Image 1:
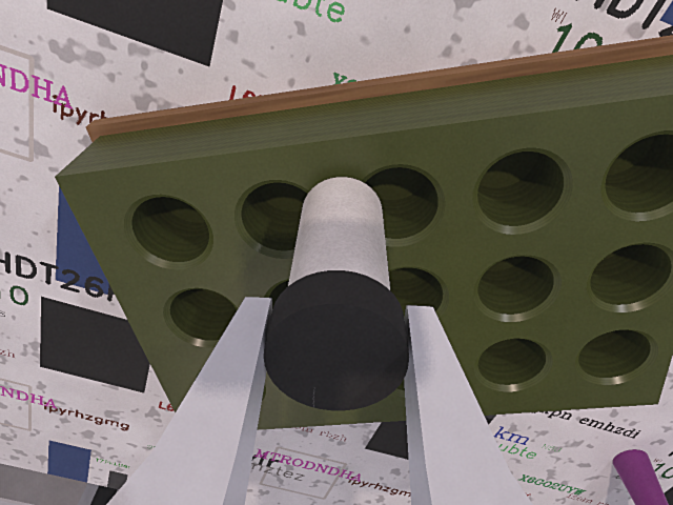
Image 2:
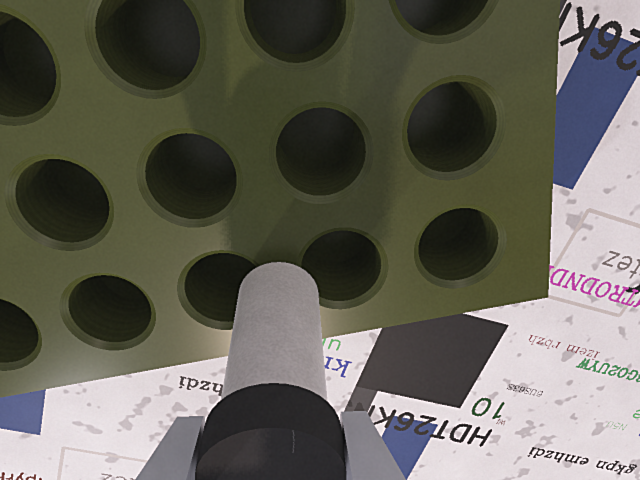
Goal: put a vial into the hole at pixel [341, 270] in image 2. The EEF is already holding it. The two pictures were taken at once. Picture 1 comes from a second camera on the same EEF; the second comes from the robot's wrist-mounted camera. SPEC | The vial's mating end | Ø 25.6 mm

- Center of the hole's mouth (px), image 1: (280, 221)
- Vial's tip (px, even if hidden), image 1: (342, 212)
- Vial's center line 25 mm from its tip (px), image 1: (340, 254)
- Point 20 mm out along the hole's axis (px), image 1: (271, 255)
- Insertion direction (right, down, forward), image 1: [0.04, -0.57, 0.82]
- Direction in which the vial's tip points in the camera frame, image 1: [0.03, -0.53, 0.84]
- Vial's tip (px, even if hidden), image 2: (278, 294)
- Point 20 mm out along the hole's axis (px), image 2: (349, 303)
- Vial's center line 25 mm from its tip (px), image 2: (276, 345)
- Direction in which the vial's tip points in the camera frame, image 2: [-0.05, -0.47, 0.88]
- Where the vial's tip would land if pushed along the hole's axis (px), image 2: (279, 288)
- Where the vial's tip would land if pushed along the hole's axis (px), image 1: (342, 206)

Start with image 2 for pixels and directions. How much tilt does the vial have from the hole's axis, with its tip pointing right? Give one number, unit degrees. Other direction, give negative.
+0.9

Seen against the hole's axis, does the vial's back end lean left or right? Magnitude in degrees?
0.9 deg left

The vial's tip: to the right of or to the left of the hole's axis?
Left

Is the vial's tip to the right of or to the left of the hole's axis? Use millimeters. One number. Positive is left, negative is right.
+21.2

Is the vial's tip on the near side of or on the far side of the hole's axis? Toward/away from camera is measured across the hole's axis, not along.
Far side

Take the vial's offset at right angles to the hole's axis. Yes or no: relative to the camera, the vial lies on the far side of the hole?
Yes

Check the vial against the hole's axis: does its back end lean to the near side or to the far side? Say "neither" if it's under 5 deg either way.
neither

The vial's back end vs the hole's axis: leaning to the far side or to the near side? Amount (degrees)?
2.1 deg to the far side
